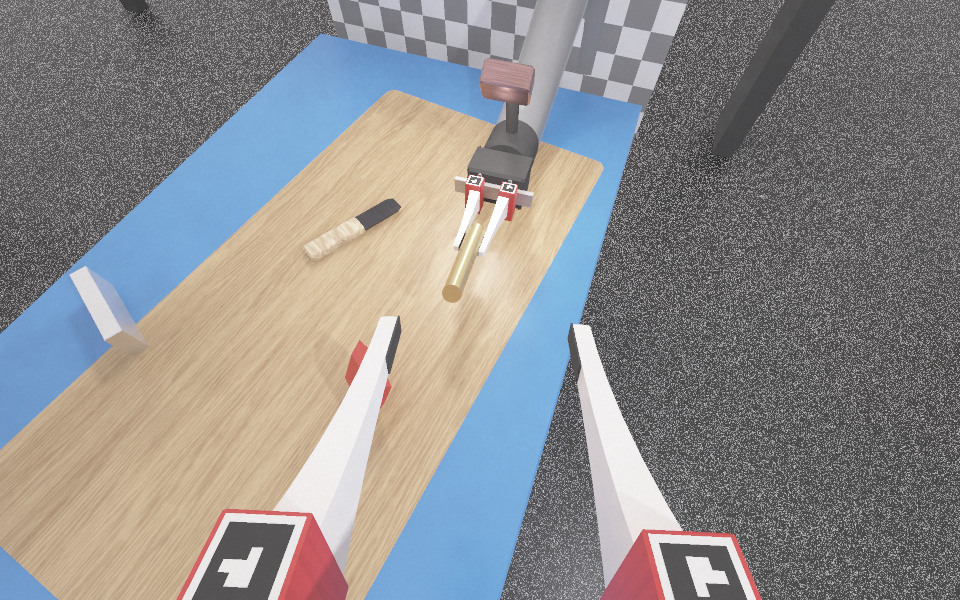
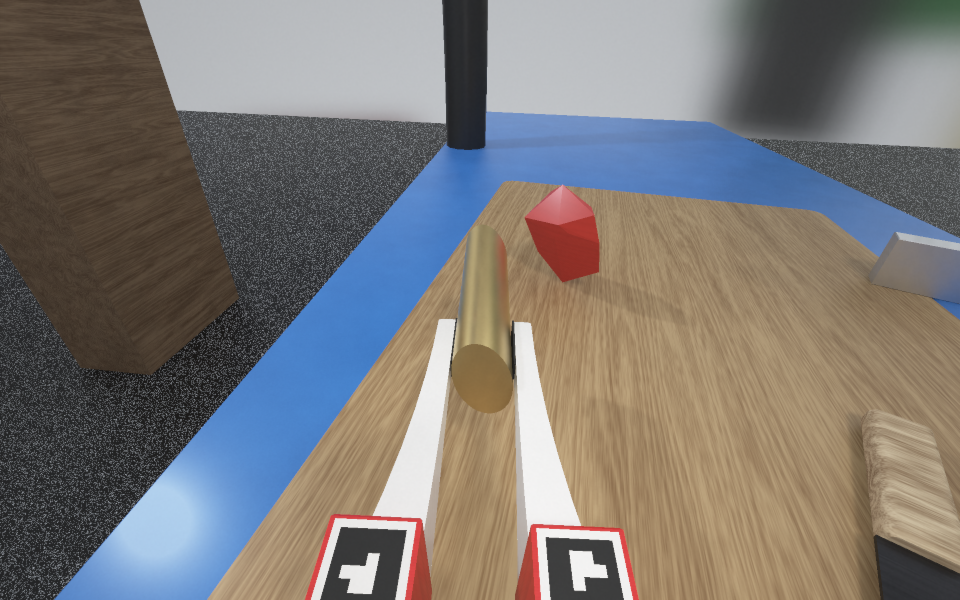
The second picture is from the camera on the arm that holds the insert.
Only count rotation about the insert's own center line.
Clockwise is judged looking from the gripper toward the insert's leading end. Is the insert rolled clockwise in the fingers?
No
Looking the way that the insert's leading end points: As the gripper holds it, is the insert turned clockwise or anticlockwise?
Anticlockwise
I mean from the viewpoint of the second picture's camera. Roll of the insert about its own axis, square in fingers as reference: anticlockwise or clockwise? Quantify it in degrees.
Anticlockwise, 14 degrees
